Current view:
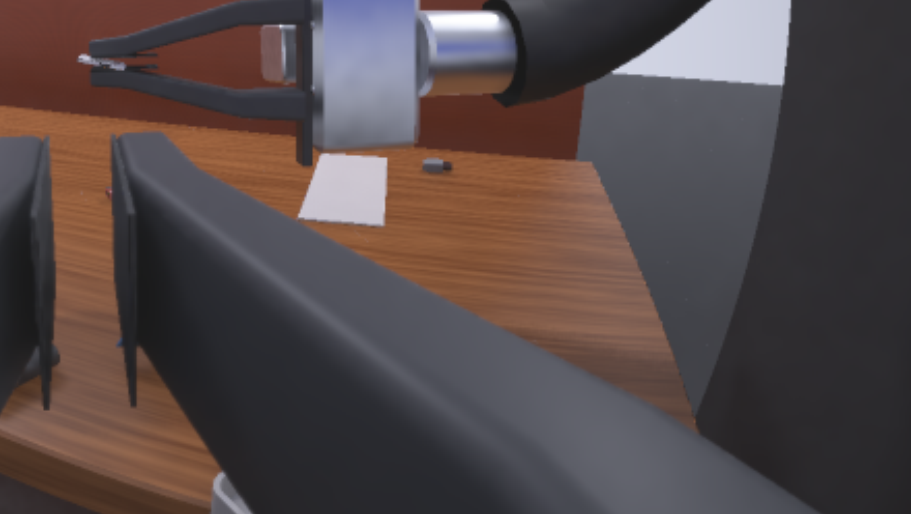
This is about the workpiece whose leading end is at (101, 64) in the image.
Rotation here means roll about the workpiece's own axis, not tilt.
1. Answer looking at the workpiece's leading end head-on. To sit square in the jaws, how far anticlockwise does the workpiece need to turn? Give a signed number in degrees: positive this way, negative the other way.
13
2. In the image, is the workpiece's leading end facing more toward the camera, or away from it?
toward
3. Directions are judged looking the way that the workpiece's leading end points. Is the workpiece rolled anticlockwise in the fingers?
yes
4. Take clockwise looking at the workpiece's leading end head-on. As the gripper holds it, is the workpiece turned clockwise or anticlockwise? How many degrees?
13° clockwise
